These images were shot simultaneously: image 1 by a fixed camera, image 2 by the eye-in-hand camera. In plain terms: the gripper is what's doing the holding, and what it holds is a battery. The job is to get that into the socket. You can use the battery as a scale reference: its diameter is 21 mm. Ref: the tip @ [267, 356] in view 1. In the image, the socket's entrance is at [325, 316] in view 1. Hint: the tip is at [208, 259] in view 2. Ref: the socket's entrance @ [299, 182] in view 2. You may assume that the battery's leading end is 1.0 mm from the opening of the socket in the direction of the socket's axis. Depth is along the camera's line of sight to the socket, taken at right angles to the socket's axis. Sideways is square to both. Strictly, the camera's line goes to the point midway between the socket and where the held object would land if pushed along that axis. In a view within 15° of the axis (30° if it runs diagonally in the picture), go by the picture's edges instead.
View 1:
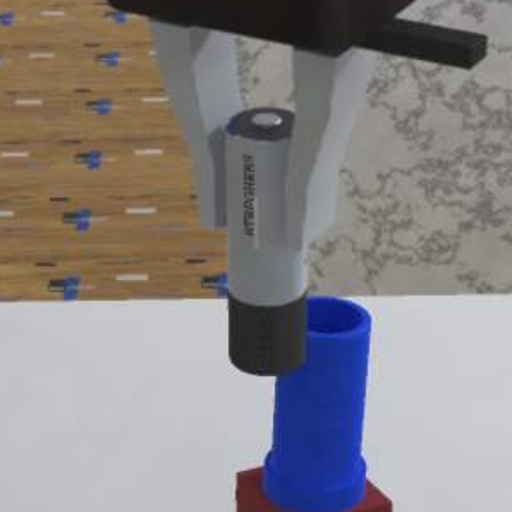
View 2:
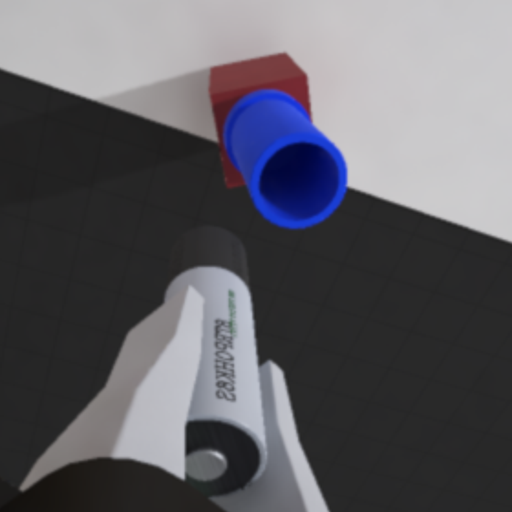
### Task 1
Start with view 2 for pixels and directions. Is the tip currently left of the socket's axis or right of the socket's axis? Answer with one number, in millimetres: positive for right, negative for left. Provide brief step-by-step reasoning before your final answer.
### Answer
Tip at [208, 259], socket at [299, 182]
Gap along the axis ≈ 1.0 mm
Pushed straight in, it lands at [208, 257]
Its miss has a component of 111.2 px left
Scale that way ≈ 3.68 px/mm
Offset = 111.2 / 3.68 = 30.2 mm
Answer: -30.2
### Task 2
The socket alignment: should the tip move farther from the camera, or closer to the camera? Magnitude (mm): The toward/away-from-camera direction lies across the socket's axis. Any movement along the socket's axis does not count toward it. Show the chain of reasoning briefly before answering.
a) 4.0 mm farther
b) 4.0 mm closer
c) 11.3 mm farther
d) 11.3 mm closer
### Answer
View 2: tip at [208, 259], socket at [299, 182]
View 1: tip at [267, 356], socket at [325, 316]
Let g be the gap along the axis, d the offset away from view 2's camera, and s the offset to the right in view 2
s ≈ -30.2 mm
In view 2 it looks 2.9 mm out along the axis: 0.37 g + 0.89 d + 0.25 s = 2.9
In view 1 it looks -11.9 mm out along the axis: 0.89 g - 0.34 d + 0.3 s = -11.9
Solving: g = 1.1 mm, d = 11.3 mm
Answer: d
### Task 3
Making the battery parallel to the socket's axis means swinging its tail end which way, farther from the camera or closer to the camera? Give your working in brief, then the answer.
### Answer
If it were straight, the battery would be seen about 26° from end-on
It's seen about 29° from end-on
Its tail end leans 29 - 26 = 3° farther from the camera, so its tip points closer to the camera
Answer: closer
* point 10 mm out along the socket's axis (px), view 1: [327, 284]
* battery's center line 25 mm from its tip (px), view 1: [267, 277]
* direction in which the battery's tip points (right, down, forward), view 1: [0.01, 0.85, 0.53]
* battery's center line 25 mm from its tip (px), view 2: [207, 310]
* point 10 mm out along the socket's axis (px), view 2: [307, 195]
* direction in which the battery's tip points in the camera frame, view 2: [-0.01, -0.51, 0.86]
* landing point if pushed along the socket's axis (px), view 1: [267, 359]
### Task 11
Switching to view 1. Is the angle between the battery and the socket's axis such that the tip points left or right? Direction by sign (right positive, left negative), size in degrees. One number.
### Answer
+3
